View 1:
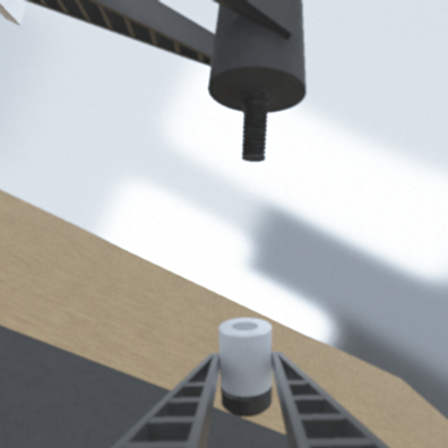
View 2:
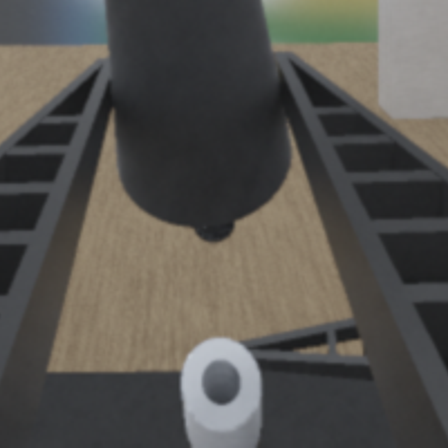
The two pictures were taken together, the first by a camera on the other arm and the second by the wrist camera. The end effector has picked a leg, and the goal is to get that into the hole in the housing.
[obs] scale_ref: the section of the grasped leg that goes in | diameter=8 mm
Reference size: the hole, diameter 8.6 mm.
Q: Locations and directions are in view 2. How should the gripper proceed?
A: Tilt the leg's rear end 3 degrees right and 4 degrees to the near side, pivoting on its tip. Move the leg 3 mm to the near side. Then push it straight in.
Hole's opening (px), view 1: [245, 325]
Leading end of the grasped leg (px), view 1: [253, 159]
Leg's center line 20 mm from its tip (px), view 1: [256, 89]
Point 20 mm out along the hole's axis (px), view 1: [243, 265]
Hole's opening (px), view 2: [221, 381]
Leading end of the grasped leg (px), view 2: [214, 223]
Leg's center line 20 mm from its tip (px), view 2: [202, 143]
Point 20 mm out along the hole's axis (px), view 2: [218, 335]
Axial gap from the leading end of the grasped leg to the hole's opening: 52 mm
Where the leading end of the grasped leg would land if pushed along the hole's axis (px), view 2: [221, 363]
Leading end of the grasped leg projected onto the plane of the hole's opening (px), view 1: [255, 325]
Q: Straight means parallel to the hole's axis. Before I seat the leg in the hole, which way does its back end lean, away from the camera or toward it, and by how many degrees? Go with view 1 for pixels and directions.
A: Away from the camera, by 4 degrees.
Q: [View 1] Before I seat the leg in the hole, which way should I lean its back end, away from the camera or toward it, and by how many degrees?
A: Toward the camera, by 4 degrees.
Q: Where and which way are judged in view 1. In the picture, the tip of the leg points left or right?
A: left
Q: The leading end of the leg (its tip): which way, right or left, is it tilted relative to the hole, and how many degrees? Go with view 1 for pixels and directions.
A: Left, 4°
